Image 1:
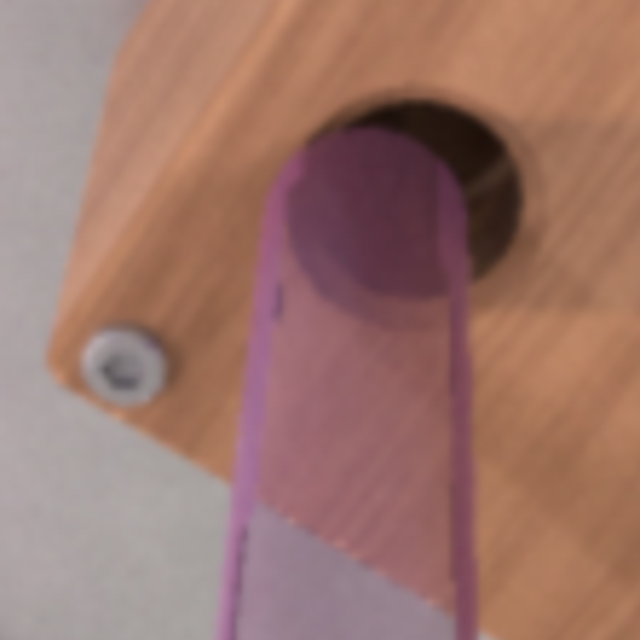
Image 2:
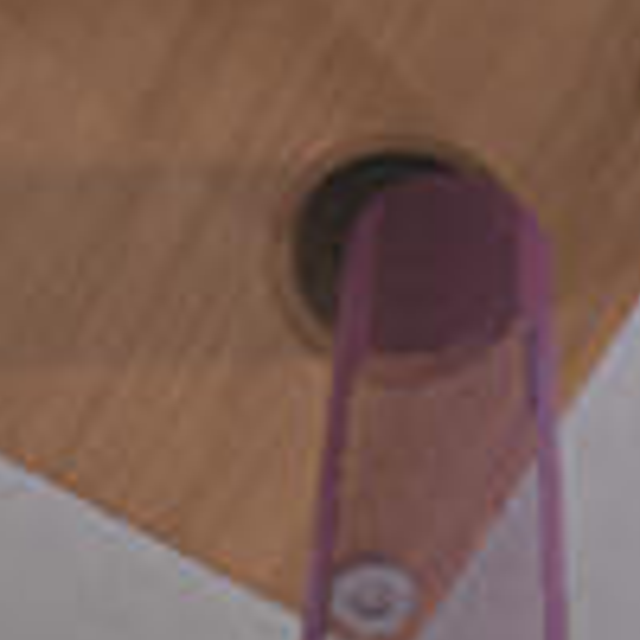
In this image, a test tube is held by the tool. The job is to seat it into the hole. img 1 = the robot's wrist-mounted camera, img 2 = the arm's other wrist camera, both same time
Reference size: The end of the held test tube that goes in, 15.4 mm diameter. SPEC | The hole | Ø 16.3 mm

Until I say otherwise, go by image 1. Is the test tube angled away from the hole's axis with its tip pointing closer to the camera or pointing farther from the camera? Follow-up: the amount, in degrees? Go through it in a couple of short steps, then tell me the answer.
Tip at (365, 223)
50 mm back along its center line: (351, 543)
If it were straight, that would be at (344, 582)
The difference has a component of 39.2 px closer to the camera
At about 13.94 px/mm, that's 39.2 / 13.94 = 2.8 mm
Its rear end leans asin(2.8 / 50) = 3° that way, so its tip points farther from the camera
So: Farther, 3 degrees

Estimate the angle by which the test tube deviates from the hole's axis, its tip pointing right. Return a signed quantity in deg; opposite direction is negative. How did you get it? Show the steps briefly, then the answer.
Tip at (365, 223)
50 mm back along its center line: (351, 543)
If it were straight, that would be at (344, 582)
The difference has a component of 5.4 px right
At about 16.14 px/mm, that's 5.4 / 16.14 = 0.3 mm
Its rear end leans asin(0.3 / 50) = 0° that way
So: 0

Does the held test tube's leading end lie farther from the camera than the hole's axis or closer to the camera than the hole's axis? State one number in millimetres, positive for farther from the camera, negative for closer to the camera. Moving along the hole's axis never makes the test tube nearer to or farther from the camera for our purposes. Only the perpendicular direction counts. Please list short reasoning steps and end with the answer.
Image 1: tip at (365, 223), hole at (416, 212)
Image 2: tip at (448, 265), hole at (397, 262)
Let g be the gap along the axis, d the offset away from image 1's camera, and s the offset to the right in image 1
s ≈ -3.8 mm
In image 1 it looks 0.9 mm out along the axis: 0.43 g + 0.9 d + 0.02 s = 0.9
In image 2 it looks -0.1 mm out along the axis: 0.3 g - 0.95 d + 0.09 s = -0.1
Solving: g = 1.7 mm, d = 0.3 mm
So: +0.3

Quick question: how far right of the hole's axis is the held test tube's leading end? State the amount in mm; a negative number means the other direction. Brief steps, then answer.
Tip at (365, 223), hole at (416, 212)
Gap along the axis ≈ 1.7 mm
Pushed straight in, it lands at (365, 213)
Its miss has a component of 50.7 px left
Scale that way ≈ 13.17 px/mm
Offset = 50.7 / 13.17 = 3.8 mm
So: -3.8
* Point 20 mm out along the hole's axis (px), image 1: (413, 338)
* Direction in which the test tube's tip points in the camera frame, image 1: [0.03, -0.59, 0.81]
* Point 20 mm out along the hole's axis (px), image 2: (391, 350)
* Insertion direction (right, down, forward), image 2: [-0.05, -0.44, 0.90]
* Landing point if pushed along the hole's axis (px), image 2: (448, 258)

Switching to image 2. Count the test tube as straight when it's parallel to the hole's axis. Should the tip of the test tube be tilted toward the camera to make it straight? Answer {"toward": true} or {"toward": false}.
{"toward": false}

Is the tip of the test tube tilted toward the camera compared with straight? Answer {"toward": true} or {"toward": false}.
{"toward": true}
